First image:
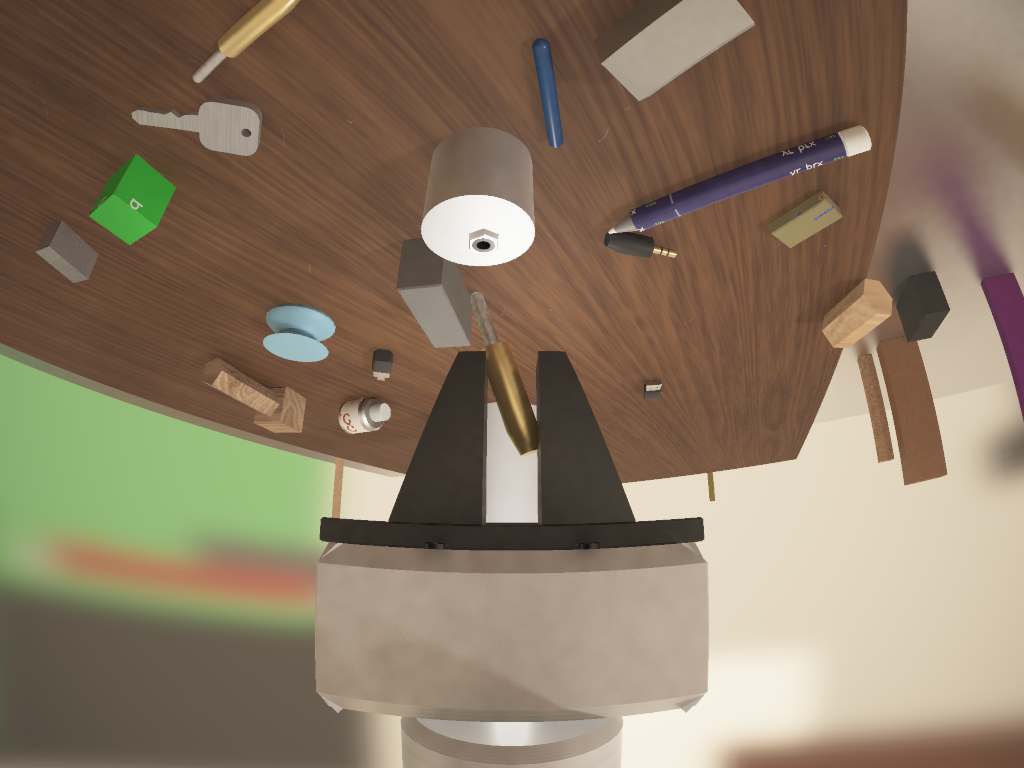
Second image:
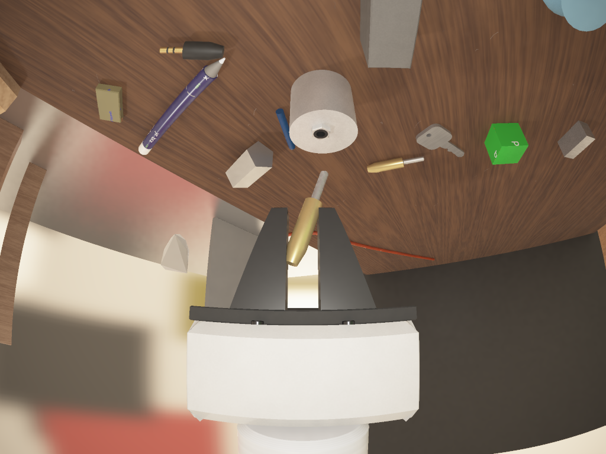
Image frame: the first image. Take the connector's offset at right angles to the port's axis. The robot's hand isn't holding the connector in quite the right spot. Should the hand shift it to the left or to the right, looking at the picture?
It should shift it to the right.
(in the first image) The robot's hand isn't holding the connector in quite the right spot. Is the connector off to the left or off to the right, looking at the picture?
It's off to the left.
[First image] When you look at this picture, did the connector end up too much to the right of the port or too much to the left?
left
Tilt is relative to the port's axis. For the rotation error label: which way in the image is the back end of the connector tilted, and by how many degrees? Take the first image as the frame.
Right, 19°
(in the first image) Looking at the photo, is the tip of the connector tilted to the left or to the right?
To the left.
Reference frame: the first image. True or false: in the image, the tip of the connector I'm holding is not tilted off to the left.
False
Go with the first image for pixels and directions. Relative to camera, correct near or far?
Far
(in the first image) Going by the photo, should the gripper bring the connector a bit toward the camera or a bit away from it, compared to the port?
A bit away from the camera, 3.8 mm.
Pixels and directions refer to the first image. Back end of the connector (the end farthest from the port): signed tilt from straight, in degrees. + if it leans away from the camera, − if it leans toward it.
2°
